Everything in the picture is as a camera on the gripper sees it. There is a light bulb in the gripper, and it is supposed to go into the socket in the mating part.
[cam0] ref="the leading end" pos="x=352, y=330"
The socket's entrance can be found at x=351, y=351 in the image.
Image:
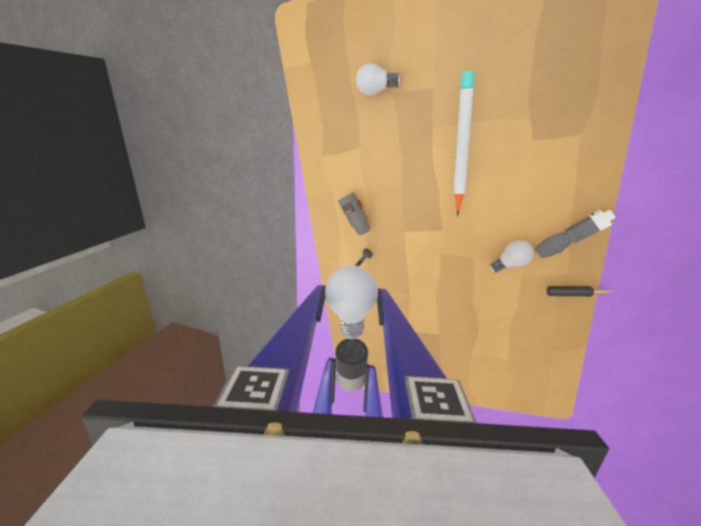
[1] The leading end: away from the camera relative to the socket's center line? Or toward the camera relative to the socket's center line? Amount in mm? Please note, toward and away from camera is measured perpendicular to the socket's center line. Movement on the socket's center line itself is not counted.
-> Away, 6 mm
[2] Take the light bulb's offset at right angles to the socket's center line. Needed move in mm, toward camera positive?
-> 6 mm
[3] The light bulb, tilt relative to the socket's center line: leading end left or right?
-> Right
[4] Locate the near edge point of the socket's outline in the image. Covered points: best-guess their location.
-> x=351, y=361
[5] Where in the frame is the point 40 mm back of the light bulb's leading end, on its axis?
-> x=351, y=278
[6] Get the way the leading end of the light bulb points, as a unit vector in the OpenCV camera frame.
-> [0.02, 0.79, 0.62]
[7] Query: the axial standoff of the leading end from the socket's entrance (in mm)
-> 12 mm
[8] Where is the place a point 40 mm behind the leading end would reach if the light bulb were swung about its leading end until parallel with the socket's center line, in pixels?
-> x=354, y=280
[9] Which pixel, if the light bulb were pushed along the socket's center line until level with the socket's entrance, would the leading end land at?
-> x=352, y=342
